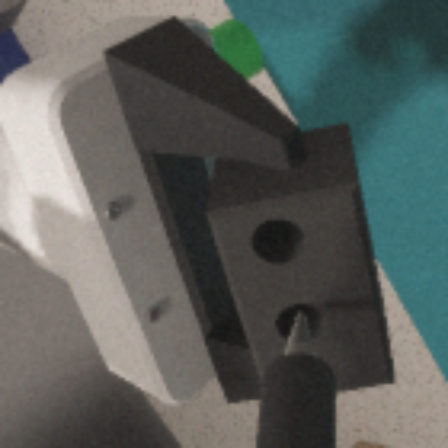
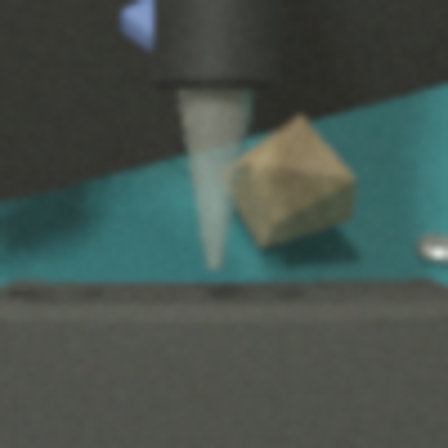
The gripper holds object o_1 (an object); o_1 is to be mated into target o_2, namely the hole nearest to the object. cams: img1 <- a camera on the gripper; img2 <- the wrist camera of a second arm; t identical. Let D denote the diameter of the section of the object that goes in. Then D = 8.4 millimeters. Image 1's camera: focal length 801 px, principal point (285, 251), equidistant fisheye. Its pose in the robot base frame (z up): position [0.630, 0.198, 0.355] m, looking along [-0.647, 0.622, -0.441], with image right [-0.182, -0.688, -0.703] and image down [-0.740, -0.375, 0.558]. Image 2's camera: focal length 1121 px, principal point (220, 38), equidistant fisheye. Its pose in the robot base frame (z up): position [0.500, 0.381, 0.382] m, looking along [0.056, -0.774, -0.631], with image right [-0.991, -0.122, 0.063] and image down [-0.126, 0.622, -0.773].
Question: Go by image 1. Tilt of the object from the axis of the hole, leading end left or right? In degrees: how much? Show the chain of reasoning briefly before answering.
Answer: Leading end at (302, 314)
30 mm back along its center line: (297, 412)
If it were straight, that would be at (303, 410)
The difference has a component of 6.2 px left
At about 5.22 px/mm, that's 6.2 / 5.22 = 1.2 mm
Its back end leans asin(1.2 / 30) = 2° that way, so its leading end points right
Answer: Right, 2 deg
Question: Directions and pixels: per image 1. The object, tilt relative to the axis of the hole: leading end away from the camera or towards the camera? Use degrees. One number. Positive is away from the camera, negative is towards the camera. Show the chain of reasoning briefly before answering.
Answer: Leading end at (302, 314)
30 mm back along its center line: (297, 412)
If it were straight, that would be at (303, 410)
The difference has a component of 2.2 px away from the camera
At about 3.69 px/mm, that's 2.2 / 3.69 = 0.6 mm
Its back end leans asin(0.6 / 30) = 1° that way, so its leading end points towards the camera
Answer: -1
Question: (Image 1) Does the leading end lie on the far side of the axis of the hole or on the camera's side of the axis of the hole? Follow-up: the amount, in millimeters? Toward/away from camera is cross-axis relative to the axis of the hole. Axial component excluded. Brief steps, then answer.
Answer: Image 1: leading end at (302, 314), hole at (300, 323)
Image 2: leading end at (214, 267), hole at (257, 294)
Let g be the gap along the axis, d the offset away from image 1's camera, and s the offset to the right in image 1
s ≈ 0.4 mm
In image 1 it looks -2.0 mm out along the axis: 0.62 g + 0.78 d = -2.0
In image 2 it looks 3.1 mm out along the axis: 1.0 g - 0.02 d + 0.09 s = 3.1
Solving: g = 3.0 mm, d = -4.9 mm
Answer: Camera's side, 4.9 mm
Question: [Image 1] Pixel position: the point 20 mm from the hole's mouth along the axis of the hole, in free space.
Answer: (301, 383)
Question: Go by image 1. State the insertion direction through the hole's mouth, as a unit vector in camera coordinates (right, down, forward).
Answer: [0.01, -0.55, 0.84]
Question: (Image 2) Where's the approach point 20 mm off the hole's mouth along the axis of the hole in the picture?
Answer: (256, 117)
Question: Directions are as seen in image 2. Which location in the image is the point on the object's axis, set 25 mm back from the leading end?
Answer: (216, 48)
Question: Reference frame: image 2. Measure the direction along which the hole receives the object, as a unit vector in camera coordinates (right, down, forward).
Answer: [0.01, 0.99, -0.14]
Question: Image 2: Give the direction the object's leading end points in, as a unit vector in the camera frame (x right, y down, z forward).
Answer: [-0.01, 1.00, -0.09]
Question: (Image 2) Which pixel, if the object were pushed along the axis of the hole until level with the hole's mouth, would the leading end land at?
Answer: (214, 293)
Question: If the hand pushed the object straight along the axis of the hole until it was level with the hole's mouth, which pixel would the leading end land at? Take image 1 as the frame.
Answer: (302, 306)
